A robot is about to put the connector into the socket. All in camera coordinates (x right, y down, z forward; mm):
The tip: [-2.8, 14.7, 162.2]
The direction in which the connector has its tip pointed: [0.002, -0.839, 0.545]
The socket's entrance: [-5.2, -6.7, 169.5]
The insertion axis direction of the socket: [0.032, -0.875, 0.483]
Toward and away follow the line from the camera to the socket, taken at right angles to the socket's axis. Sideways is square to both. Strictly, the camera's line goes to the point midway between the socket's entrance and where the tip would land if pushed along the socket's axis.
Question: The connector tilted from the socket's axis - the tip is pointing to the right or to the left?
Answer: Left
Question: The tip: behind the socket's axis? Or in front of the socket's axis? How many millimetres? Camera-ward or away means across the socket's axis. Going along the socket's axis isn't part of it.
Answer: Behind, 4 mm
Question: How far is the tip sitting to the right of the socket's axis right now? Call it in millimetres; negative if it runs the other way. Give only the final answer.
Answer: 3
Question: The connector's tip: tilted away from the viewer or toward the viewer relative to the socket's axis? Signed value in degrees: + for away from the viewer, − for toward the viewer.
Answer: 4
